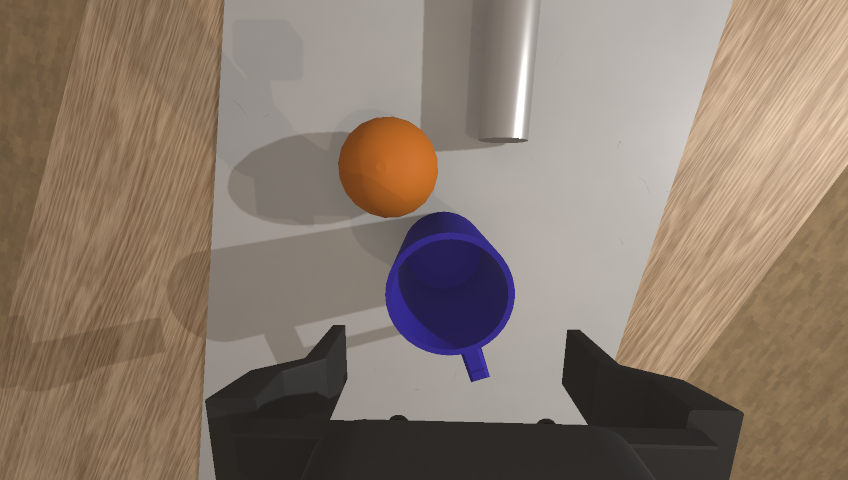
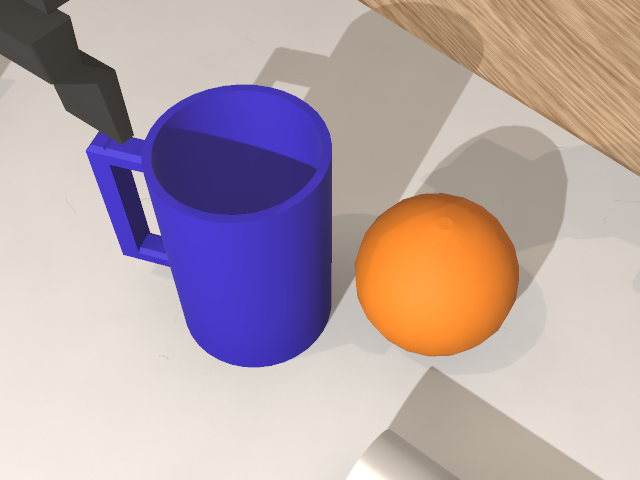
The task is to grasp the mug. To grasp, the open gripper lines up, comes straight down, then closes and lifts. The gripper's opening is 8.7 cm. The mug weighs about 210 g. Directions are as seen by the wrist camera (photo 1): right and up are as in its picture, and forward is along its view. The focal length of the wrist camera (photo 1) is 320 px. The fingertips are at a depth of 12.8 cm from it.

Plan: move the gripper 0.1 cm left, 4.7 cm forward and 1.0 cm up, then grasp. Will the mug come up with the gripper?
Yes

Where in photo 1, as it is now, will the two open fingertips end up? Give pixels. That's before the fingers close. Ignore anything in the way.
(365, 304) and (524, 306)

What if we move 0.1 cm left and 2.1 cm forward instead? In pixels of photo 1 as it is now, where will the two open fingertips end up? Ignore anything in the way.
(355, 336) and (542, 340)

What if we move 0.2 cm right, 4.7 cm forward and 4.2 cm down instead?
(370, 398) and (529, 402)
